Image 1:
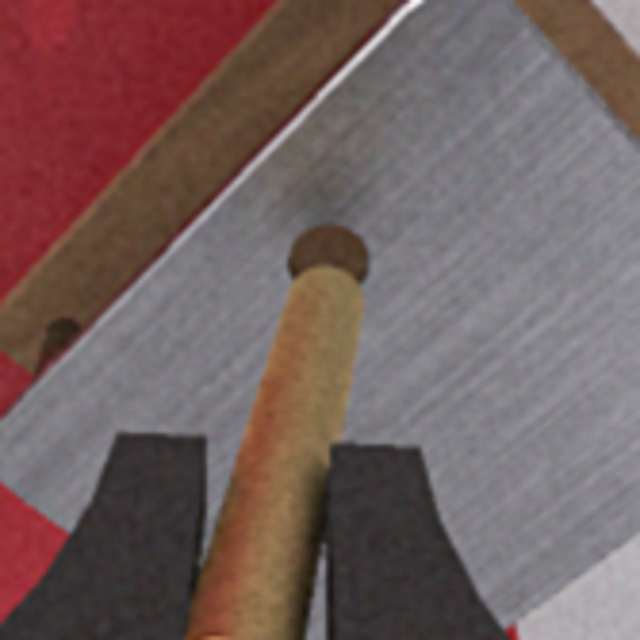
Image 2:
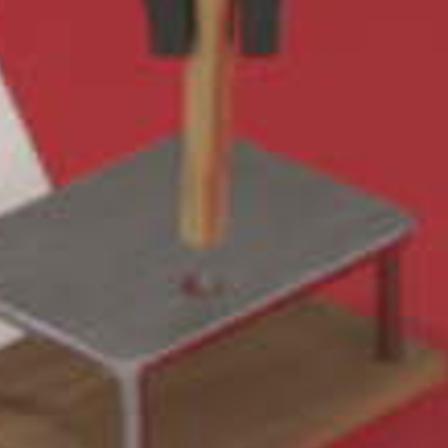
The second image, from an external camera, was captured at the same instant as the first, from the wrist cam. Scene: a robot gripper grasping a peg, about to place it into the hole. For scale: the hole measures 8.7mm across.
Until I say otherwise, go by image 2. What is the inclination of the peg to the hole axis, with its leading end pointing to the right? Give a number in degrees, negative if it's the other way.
-5

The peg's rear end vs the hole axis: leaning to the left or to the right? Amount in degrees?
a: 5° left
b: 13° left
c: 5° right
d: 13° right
c

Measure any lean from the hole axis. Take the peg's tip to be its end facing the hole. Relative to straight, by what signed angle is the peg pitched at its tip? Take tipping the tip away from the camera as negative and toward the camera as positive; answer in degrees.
-8°

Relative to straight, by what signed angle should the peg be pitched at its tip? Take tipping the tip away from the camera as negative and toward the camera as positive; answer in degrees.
+8°
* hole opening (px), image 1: (329, 263)
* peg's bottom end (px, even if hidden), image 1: (326, 302)
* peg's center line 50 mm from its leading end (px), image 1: (266, 547)
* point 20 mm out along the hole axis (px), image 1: (330, 357)
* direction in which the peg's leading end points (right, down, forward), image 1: [0.10, -0.53, 0.84]
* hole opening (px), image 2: (201, 286)
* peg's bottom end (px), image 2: (201, 237)
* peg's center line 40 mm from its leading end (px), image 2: (210, 50)
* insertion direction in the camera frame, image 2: [0.09, 0.80, 0.59]
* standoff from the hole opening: 10.6 mm
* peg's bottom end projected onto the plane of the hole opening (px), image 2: (203, 288)
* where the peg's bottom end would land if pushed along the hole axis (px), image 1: (325, 255)
